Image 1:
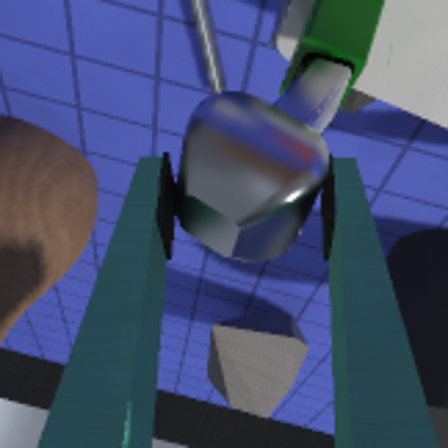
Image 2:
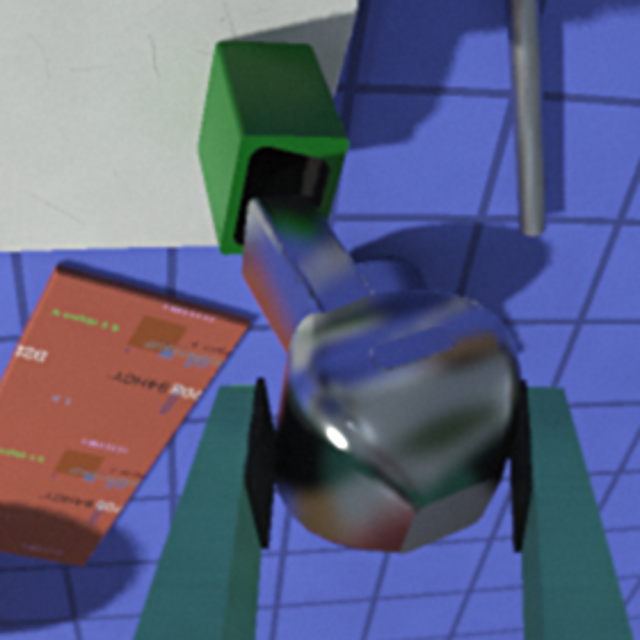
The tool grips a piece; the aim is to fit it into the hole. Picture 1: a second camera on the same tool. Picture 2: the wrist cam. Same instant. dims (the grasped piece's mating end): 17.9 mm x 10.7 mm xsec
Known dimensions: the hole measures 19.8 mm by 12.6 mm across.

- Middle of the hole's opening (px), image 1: (320, 79)
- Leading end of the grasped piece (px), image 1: (325, 84)
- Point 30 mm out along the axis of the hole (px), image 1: (288, 170)
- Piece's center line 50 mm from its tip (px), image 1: (218, 215)
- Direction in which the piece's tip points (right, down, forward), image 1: [0.51, -0.66, 0.56]
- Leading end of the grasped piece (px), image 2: (275, 229)
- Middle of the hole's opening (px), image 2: (282, 198)
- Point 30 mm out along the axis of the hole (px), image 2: (324, 340)
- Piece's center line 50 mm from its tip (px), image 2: (436, 493)
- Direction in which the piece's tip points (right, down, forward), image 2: [-0.48, -0.80, 0.37]
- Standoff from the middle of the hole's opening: 4 mm
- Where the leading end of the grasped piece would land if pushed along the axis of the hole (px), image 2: (270, 213)
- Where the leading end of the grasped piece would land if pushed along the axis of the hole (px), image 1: (328, 73)

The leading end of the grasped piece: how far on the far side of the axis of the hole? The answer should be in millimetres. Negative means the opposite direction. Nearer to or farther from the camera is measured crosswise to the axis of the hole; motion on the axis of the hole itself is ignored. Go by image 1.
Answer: -3

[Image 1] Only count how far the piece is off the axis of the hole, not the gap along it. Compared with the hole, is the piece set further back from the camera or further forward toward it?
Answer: Further forward

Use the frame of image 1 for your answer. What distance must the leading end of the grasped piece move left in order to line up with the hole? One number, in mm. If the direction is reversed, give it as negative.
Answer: 2

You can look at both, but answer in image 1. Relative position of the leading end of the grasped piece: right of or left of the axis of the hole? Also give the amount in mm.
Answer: Right, 2 mm

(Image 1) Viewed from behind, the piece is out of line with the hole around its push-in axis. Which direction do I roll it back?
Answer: Clockwise

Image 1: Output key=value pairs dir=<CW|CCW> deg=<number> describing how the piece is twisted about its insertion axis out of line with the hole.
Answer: dir=CCW deg=6

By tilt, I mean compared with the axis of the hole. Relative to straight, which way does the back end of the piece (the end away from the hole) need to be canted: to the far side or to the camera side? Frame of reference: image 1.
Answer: Far side

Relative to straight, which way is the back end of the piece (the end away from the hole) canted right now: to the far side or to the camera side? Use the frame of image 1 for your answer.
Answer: Camera side

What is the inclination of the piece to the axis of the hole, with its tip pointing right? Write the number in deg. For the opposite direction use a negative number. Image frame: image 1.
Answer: 15

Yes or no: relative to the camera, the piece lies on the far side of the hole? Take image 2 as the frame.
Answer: Yes

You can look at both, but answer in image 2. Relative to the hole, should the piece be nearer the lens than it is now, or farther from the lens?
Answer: Nearer
